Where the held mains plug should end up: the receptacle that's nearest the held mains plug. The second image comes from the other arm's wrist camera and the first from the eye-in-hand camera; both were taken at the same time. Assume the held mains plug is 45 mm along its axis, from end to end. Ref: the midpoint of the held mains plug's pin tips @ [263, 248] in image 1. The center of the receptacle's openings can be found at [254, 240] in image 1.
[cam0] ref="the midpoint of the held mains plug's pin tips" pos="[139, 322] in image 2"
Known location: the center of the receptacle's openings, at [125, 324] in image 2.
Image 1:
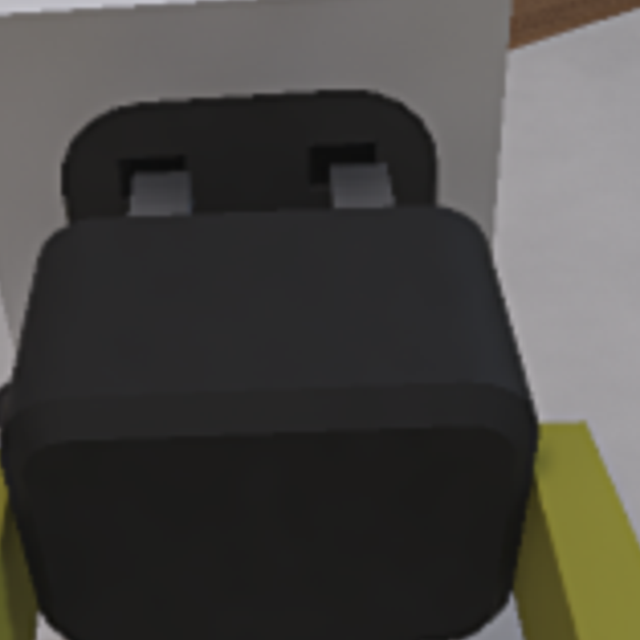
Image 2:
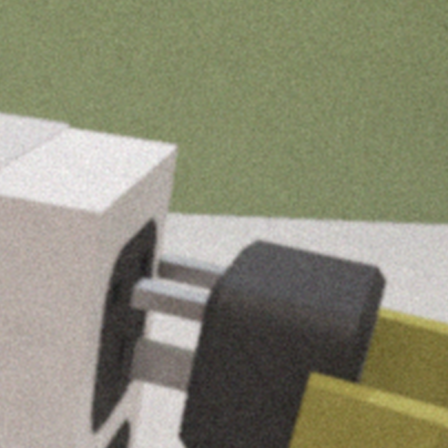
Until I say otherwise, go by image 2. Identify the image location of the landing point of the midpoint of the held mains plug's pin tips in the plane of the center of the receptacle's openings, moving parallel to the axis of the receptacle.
[127, 320]

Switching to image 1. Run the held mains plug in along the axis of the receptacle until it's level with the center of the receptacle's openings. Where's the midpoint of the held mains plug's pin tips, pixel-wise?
[263, 236]

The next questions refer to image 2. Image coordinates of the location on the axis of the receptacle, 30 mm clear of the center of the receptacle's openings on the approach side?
[272, 352]

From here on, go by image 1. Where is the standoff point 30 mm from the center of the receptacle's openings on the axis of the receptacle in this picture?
[260, 407]

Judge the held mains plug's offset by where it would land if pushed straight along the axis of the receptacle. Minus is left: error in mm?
1.1 mm

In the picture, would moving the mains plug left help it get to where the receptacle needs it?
Yes

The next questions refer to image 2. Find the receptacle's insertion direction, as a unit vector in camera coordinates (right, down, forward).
[-0.95, -0.22, 0.24]

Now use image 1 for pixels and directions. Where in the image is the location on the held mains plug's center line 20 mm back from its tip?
[267, 361]

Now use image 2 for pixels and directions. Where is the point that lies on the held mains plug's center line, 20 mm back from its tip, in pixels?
[235, 346]

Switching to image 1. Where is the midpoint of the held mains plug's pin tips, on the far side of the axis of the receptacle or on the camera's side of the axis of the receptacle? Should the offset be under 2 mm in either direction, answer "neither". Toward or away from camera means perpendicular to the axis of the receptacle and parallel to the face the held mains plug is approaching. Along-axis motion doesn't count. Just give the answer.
neither

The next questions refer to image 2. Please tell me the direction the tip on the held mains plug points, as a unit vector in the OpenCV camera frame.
[-0.94, -0.26, 0.23]

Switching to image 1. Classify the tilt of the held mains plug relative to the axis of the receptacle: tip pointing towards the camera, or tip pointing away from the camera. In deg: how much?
3 degrees towards

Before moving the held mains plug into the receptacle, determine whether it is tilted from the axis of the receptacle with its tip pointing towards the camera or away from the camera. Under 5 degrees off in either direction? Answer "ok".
ok
